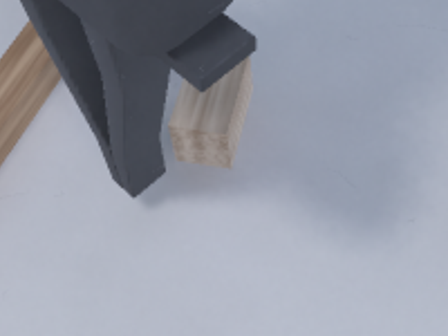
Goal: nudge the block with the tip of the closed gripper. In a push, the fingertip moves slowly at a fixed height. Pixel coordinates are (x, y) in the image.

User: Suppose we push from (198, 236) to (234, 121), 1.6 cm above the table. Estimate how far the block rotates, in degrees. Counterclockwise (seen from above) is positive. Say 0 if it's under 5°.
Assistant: 29
